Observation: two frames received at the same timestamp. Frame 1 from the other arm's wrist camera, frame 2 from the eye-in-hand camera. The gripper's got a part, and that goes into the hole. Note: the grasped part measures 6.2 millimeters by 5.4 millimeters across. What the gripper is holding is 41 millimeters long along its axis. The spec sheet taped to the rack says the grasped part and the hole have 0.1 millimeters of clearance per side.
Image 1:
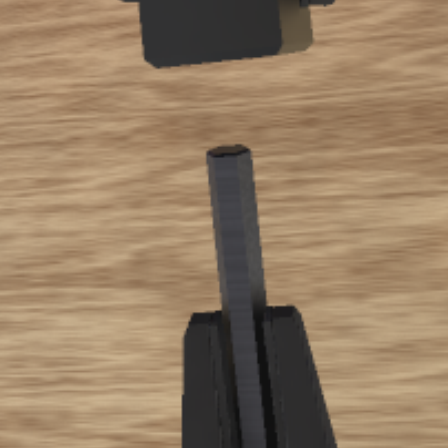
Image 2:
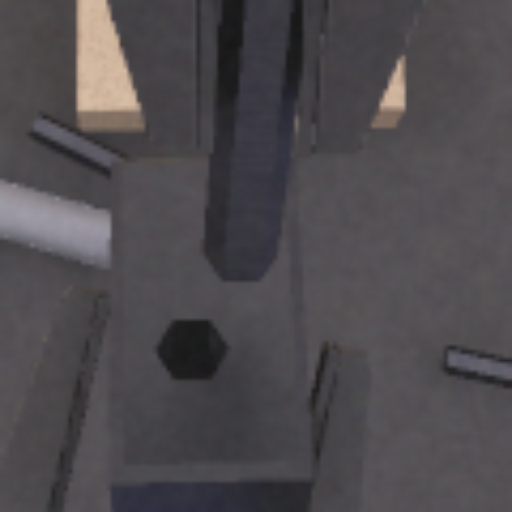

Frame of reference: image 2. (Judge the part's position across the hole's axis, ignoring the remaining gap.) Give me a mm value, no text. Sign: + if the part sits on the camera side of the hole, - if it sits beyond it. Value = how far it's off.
-3
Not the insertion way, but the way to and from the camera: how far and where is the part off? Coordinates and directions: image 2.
3 mm too far from the camera
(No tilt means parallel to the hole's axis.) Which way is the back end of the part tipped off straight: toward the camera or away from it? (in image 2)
The back end is tipped away from the camera.
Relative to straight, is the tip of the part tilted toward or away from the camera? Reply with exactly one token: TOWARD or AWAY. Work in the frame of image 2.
TOWARD
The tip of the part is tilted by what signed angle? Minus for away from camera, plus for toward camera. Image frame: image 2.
+7°
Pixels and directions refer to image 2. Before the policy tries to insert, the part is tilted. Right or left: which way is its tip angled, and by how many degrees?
Left, 2 degrees
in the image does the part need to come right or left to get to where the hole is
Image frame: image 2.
left
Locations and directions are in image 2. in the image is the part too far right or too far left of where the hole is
too far right
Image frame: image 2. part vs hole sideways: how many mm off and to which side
4 mm, right
